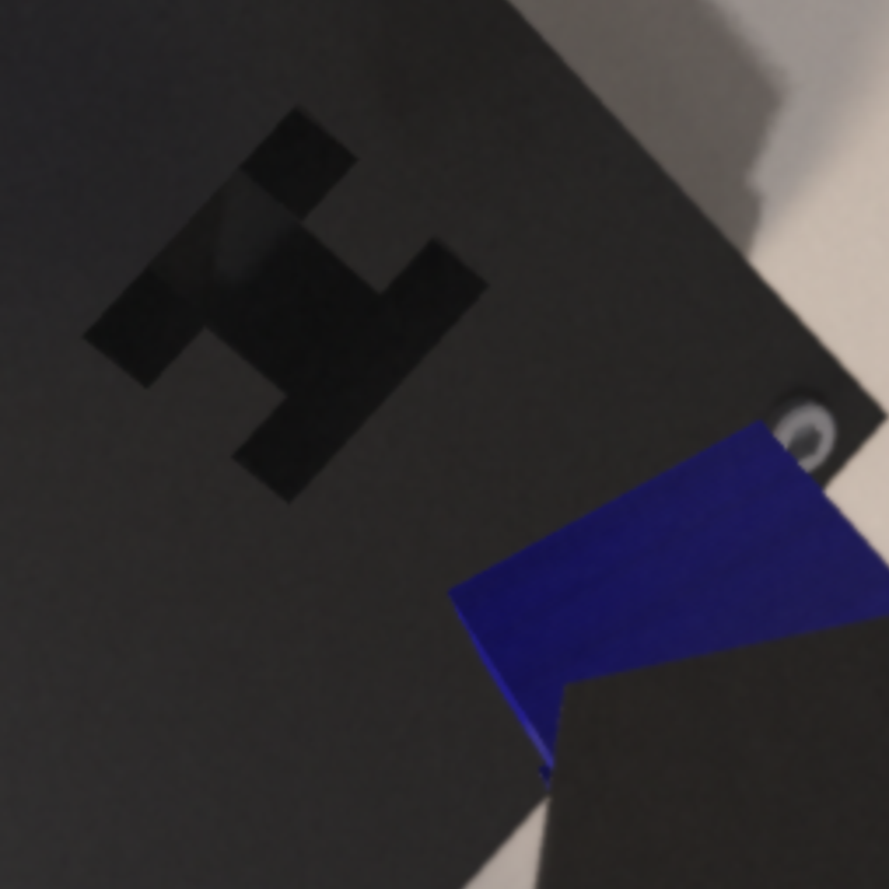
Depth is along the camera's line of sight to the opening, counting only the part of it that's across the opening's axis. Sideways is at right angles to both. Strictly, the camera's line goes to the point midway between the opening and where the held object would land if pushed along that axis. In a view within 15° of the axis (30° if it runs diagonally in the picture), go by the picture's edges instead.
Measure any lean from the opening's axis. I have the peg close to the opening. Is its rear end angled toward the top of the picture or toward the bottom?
Bottom
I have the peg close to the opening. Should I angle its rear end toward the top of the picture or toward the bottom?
Top
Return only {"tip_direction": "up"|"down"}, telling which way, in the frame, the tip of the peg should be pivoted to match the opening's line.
{"tip_direction": "down"}
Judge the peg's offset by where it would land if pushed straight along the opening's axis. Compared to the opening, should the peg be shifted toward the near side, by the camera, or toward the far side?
Toward the near side, 6.4 mm.
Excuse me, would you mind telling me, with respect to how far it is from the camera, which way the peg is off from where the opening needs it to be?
Too far from the camera
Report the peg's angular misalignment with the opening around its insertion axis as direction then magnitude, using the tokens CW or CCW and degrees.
CW 18
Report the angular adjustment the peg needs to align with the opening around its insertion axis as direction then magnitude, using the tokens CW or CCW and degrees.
CCW 18
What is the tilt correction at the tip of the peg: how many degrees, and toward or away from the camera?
3° toward the camera
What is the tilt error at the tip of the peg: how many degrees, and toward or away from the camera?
3° away from the camera
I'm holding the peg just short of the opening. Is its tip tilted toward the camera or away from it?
Away from the camera.
